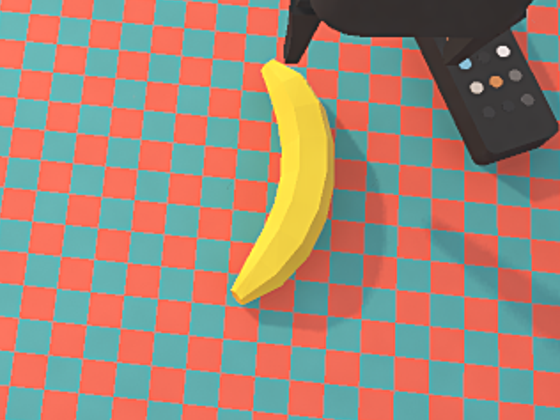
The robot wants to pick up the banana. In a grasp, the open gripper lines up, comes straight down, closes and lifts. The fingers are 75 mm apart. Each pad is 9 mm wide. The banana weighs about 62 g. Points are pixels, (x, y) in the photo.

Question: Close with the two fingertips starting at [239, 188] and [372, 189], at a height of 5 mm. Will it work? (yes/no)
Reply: yes
